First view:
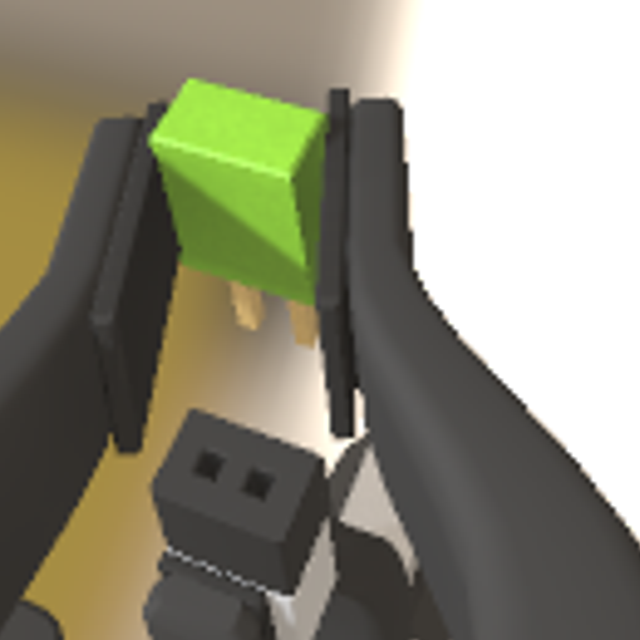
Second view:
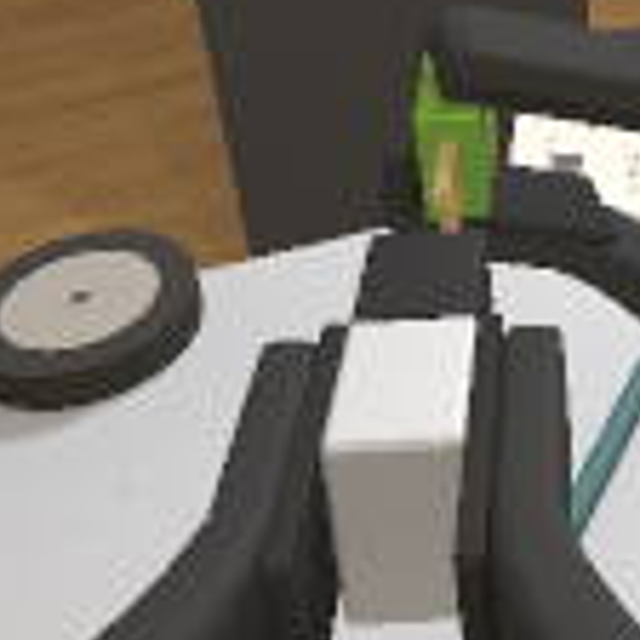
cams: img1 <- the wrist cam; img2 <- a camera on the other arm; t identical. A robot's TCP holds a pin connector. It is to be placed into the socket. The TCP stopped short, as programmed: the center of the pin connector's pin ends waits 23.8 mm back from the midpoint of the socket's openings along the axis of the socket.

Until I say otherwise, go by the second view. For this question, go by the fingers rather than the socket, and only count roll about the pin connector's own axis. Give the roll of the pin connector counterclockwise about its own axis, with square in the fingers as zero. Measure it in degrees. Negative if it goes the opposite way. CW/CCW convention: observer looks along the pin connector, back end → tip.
-23

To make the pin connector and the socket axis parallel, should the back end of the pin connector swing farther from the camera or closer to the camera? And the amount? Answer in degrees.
2° farther

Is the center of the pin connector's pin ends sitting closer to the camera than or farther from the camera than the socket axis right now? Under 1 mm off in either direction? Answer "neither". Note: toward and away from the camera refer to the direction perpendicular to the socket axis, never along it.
Farther

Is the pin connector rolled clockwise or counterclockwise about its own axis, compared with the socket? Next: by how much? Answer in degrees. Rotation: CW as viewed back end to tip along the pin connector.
0°
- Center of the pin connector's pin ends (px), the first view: (280, 328)
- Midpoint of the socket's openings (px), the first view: (234, 472)
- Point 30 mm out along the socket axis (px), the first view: (190, 280)
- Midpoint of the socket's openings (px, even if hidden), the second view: (436, 312)
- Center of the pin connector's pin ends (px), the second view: (444, 224)
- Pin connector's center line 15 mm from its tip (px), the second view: (455, 143)
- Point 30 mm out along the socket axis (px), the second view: (463, 128)
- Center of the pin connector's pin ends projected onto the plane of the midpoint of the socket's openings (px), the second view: (419, 385)
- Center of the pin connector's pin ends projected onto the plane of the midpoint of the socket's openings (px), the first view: (304, 476)
